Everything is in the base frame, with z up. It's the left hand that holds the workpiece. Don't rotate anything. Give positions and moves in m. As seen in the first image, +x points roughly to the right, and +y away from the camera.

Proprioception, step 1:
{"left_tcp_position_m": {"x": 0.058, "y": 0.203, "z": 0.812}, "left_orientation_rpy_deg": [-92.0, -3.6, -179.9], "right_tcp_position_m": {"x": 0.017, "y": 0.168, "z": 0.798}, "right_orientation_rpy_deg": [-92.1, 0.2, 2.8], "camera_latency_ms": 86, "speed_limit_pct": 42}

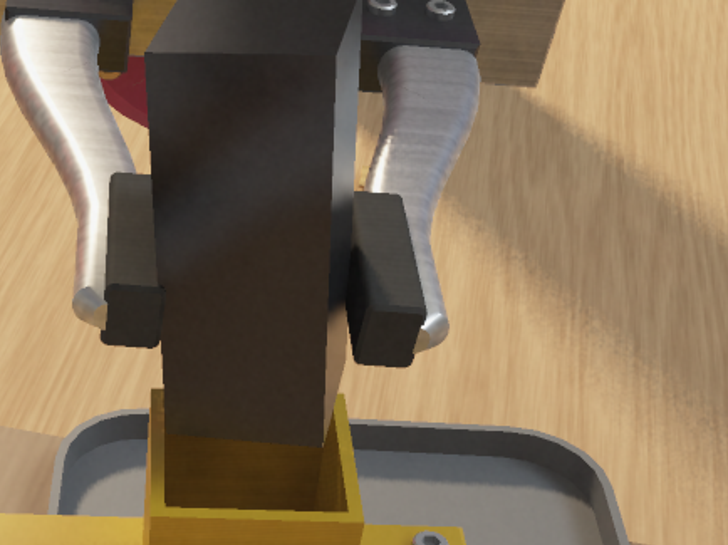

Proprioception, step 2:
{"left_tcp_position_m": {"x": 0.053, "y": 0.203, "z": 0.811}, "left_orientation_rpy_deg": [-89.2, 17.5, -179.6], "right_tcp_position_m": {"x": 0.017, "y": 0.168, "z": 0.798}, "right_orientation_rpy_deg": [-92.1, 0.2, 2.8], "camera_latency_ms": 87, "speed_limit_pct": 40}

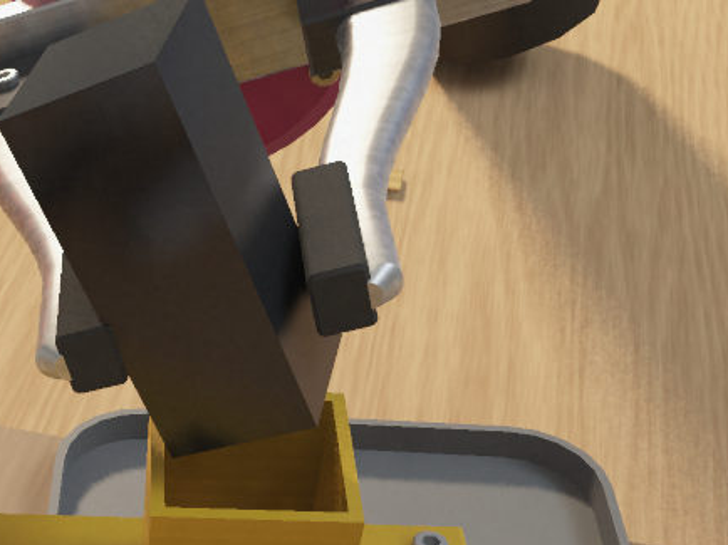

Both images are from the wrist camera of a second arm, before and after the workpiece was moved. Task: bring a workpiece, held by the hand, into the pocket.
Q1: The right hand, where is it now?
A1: {"x": 0.017, "y": 0.168, "z": 0.798}
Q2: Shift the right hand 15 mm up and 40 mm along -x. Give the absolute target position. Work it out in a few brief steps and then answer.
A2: Now at {"x": 0.017, "y": 0.168, "z": 0.798}
Move by {"x": -0.040, "y": 0.000, "z": 0.015}
x: 0.017 - 0.040 = -0.023
y: 0.168 + 0.000 = 0.168
z: 0.798 + 0.015 = 0.813
Answer: {"x": -0.023, "y": 0.168, "z": 0.813}
